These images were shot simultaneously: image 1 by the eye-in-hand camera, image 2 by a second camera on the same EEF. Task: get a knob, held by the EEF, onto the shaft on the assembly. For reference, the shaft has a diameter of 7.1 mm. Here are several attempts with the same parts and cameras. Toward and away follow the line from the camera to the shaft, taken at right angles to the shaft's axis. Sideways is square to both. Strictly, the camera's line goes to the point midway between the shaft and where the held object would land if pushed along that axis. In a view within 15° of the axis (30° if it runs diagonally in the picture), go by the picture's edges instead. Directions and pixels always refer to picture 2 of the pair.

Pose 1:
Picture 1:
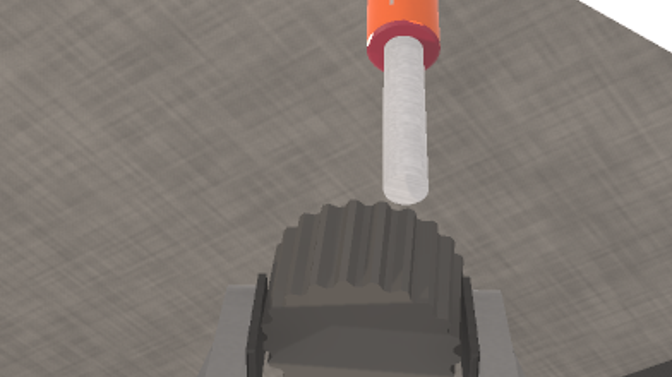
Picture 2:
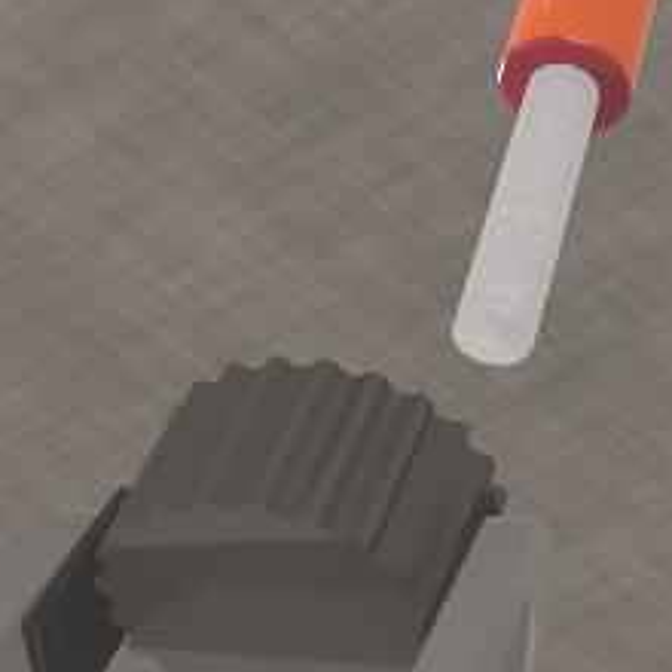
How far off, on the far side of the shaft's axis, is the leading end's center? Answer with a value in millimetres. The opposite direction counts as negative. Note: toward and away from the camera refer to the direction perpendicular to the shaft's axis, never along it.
-5.8
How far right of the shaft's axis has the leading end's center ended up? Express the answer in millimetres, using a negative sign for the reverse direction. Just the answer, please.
-8.4
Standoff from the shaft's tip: 22.4 mm

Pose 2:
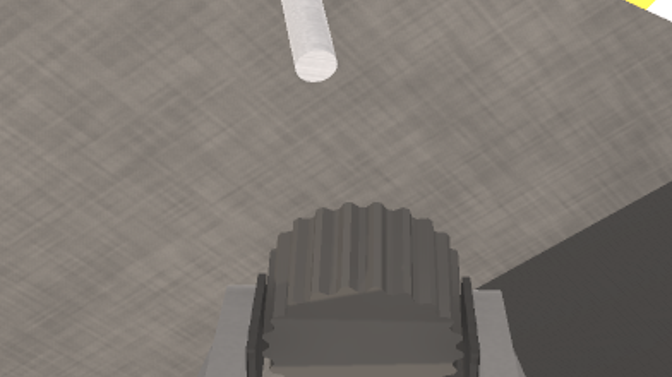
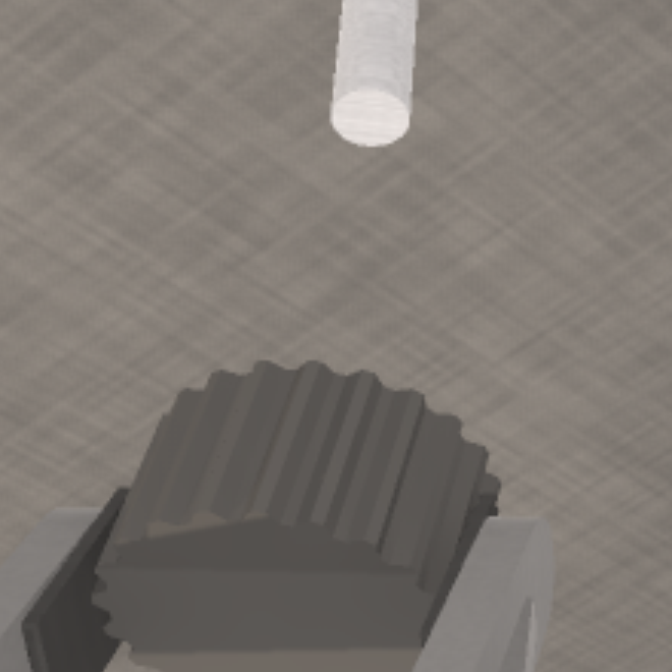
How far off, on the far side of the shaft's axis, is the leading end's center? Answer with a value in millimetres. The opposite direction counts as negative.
-2.6
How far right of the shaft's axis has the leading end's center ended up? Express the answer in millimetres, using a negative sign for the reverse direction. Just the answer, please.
-0.7
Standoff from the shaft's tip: 44.5 mm

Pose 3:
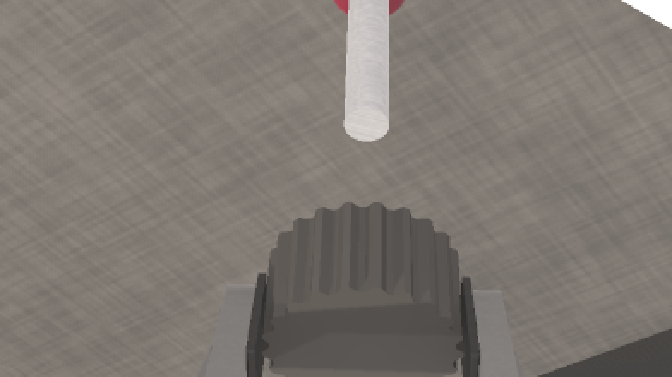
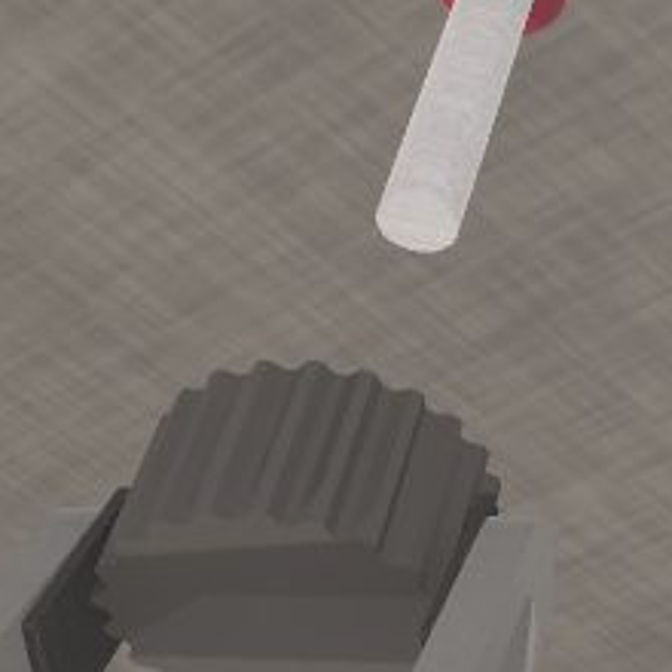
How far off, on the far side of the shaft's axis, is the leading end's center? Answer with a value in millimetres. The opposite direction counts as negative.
0.0
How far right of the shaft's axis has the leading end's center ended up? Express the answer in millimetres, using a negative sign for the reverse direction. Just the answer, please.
0.0
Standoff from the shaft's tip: 27.9 mm

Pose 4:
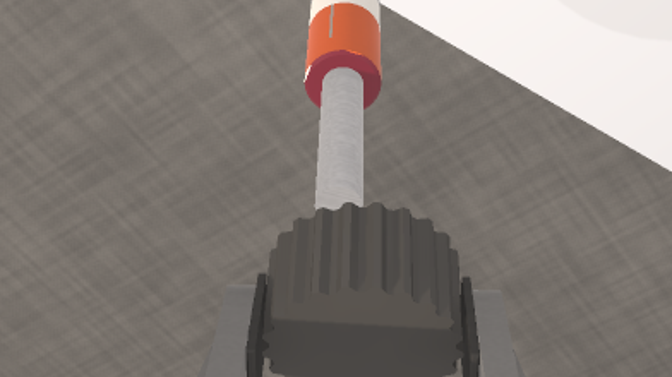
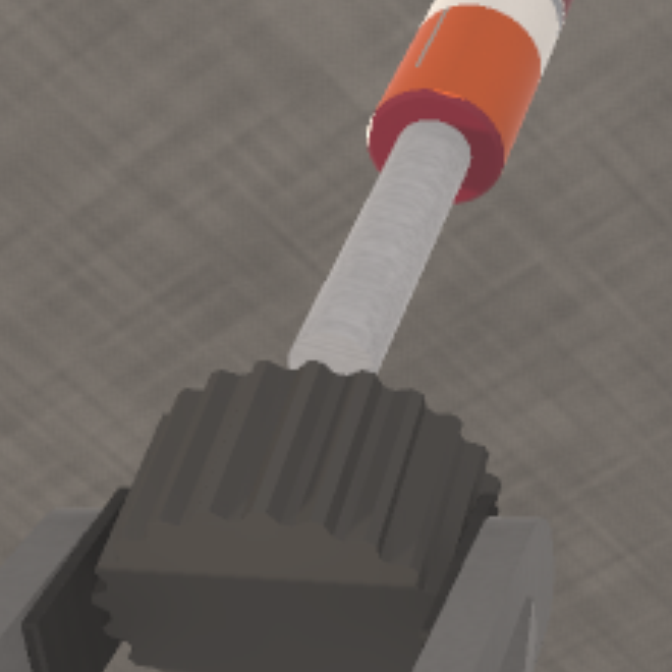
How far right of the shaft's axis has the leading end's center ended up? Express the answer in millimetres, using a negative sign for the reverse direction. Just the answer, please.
3.4
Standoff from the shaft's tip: 13.0 mm
